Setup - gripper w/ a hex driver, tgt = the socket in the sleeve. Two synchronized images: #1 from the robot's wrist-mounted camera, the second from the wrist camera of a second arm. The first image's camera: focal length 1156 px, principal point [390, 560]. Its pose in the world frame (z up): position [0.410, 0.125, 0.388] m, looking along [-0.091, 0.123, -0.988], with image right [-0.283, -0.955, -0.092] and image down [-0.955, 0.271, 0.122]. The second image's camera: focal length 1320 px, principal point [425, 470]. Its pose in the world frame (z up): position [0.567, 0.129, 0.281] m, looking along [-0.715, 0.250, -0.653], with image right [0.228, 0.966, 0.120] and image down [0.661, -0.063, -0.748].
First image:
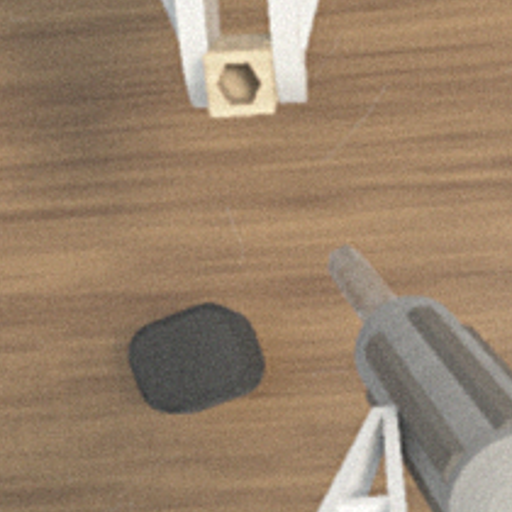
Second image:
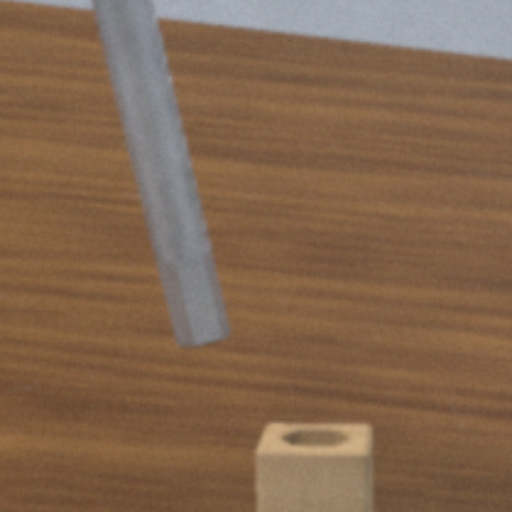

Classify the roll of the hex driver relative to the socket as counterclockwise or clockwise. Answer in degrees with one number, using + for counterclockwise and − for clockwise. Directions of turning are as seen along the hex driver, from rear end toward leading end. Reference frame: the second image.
21

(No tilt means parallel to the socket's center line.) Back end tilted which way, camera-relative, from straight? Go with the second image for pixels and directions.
Away from the camera.

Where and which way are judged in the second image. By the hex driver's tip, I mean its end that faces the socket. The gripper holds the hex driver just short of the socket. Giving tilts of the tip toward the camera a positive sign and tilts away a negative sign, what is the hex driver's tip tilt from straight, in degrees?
+2°

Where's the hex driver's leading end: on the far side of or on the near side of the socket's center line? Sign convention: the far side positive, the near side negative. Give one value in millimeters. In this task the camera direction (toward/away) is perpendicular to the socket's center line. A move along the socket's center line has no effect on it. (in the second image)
30.1

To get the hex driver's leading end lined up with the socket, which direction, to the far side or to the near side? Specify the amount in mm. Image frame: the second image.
Near side, 30.1 mm

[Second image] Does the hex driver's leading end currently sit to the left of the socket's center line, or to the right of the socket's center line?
Left

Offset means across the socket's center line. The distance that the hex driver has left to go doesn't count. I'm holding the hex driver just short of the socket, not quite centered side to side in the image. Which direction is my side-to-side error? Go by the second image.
Leftward.

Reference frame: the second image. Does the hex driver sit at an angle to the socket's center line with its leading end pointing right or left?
Right

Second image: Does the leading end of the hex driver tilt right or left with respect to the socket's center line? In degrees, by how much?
Right, 12°
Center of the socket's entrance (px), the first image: [239, 84]
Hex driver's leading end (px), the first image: [344, 262]
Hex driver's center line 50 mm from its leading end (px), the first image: [420, 365]
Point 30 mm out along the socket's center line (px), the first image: [221, 118]
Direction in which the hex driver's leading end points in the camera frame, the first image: [-0.24, -0.49, 0.84]
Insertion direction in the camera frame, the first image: [-0.03, -0.51, 0.86]
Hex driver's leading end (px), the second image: [205, 342]
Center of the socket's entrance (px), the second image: [315, 436]
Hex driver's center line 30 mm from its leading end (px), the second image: [140, 75]
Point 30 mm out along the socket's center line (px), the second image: [312, 110]
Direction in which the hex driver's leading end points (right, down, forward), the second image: [0.19, 0.94, 0.29]
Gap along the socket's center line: 3.0 mm
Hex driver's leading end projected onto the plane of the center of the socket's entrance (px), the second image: [206, 368]
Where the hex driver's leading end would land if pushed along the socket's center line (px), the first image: [344, 257]
